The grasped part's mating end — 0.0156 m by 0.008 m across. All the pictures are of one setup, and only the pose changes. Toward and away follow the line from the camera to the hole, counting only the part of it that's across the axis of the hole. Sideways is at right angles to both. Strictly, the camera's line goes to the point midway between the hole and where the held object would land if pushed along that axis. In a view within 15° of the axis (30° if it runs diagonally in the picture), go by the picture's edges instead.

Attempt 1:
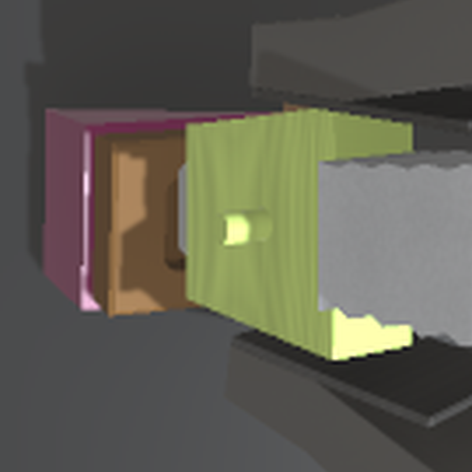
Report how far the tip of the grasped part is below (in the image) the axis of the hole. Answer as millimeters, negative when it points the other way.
-3.2
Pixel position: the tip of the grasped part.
[198, 207]

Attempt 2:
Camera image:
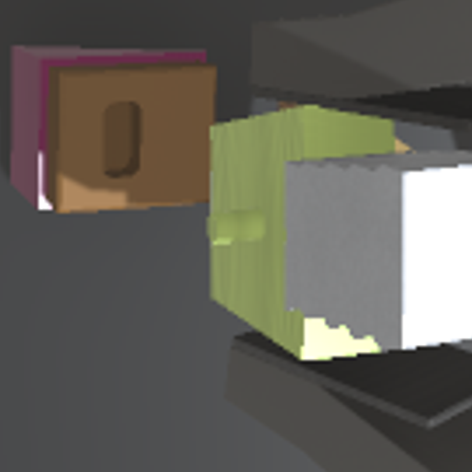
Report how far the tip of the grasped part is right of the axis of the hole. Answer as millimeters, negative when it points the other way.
+4.5
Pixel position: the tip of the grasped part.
[231, 207]

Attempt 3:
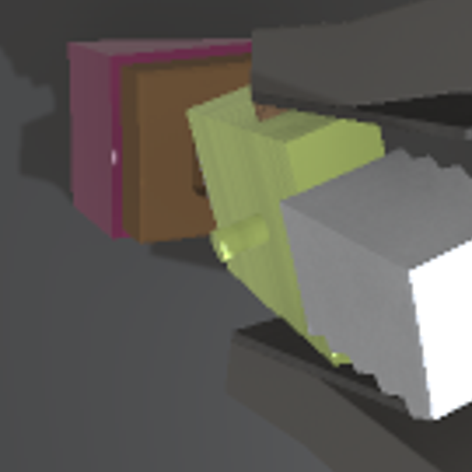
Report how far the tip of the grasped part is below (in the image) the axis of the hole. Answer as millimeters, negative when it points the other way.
+2.2
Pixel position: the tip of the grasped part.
[224, 170]

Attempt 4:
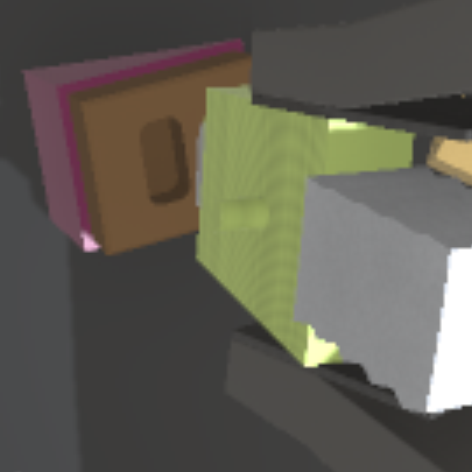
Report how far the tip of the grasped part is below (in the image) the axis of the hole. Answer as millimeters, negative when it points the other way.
-4.3
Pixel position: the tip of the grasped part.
[218, 163]

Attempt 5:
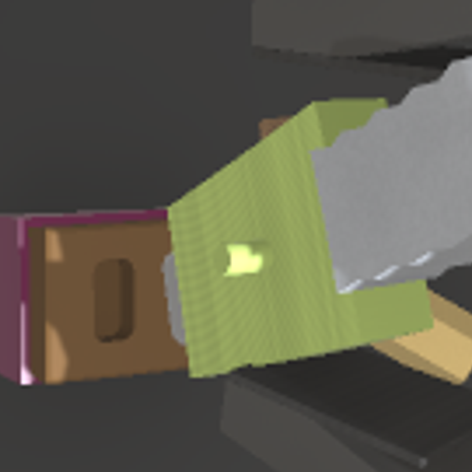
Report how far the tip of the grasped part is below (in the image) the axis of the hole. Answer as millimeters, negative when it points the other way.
-3.3
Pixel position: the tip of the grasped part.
[187, 298]

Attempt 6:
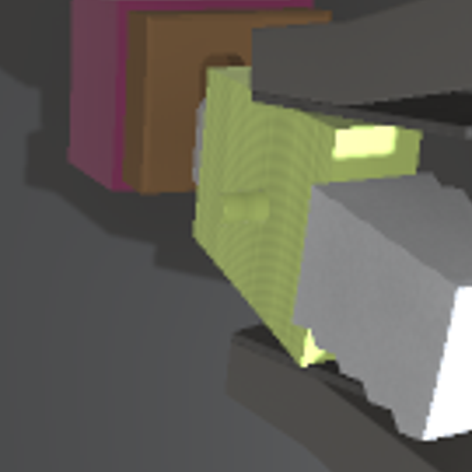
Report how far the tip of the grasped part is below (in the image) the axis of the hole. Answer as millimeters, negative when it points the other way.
+6.0
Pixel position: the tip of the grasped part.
[216, 139]

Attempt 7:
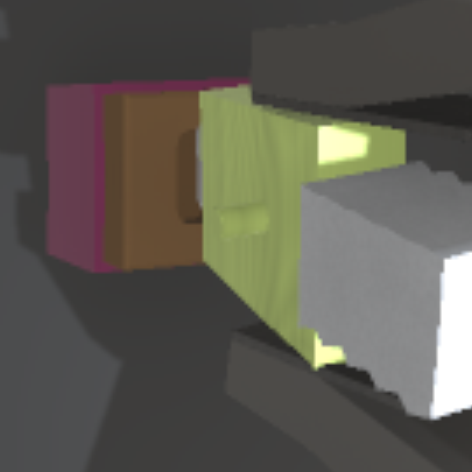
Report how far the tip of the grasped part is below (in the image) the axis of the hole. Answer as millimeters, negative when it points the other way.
-2.5
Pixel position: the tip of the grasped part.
[218, 163]

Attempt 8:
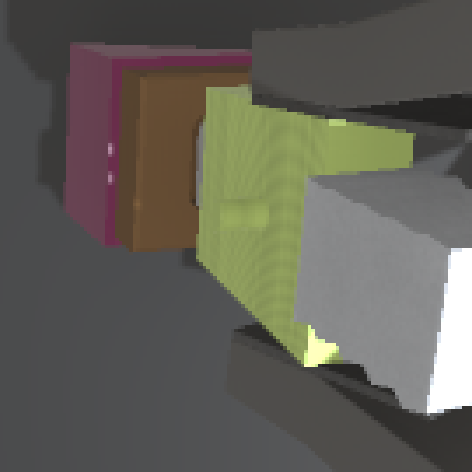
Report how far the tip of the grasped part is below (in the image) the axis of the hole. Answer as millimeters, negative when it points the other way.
0.0
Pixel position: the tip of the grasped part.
[218, 163]
